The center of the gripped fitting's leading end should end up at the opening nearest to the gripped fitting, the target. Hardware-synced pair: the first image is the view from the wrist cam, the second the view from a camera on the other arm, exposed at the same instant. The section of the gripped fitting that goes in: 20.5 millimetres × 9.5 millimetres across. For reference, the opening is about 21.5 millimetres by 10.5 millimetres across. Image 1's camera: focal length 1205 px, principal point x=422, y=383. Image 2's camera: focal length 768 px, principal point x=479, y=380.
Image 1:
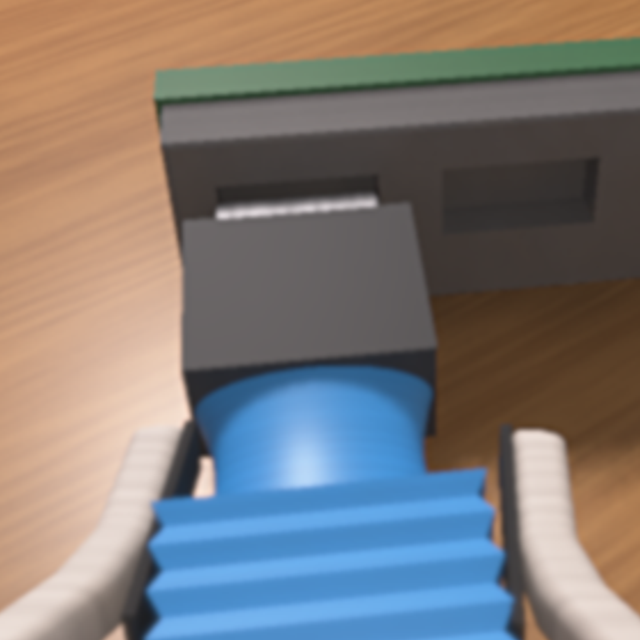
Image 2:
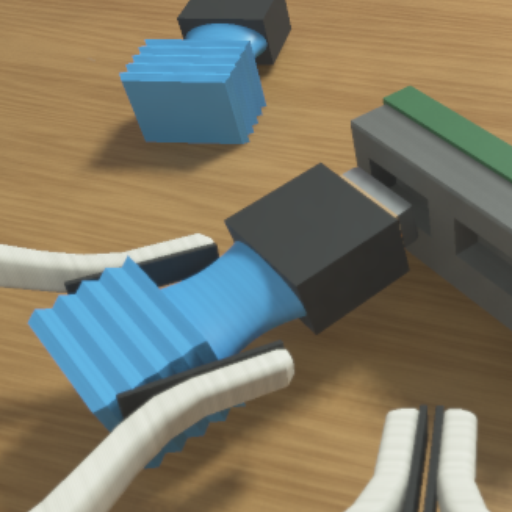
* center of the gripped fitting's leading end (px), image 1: x=298, y=225
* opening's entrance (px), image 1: x=300, y=214
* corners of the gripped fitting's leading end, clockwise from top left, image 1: x=221, y=203, x=370, y=192, x=372, y=245, x=229, y=257
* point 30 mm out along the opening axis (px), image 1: x=313, y=355
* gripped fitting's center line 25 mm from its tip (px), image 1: x=310, y=358
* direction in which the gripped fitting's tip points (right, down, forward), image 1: [-0.12, -0.72, 0.68]
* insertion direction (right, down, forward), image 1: [-0.12, -0.65, 0.75]
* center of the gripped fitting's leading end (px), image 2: x=388, y=201
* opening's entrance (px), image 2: x=399, y=197
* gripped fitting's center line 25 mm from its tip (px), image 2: x=298, y=259
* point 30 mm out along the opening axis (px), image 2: x=289, y=256
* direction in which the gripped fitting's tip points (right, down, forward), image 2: [0.74, -0.58, 0.34]
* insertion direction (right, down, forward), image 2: [0.74, -0.52, 0.42]
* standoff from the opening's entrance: 0.0029 m
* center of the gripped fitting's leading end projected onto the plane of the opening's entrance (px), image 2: x=398, y=195
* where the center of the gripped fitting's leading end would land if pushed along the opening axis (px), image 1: x=297, y=213
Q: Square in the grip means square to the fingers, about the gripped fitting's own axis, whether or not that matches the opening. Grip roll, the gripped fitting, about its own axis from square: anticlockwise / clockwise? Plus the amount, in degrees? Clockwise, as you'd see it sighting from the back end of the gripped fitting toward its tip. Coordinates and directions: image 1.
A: 0 deg
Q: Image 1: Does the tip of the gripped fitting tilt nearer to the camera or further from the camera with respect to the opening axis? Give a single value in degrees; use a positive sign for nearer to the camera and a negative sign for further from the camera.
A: 5
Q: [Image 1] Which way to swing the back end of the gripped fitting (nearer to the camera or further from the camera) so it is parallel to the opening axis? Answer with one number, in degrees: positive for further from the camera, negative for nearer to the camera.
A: -5
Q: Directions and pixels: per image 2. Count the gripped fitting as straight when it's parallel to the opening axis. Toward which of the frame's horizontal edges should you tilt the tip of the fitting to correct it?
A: Toward the bottom edge
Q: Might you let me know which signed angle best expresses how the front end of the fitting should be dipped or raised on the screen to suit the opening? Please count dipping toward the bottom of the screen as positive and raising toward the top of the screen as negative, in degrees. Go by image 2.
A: +4°
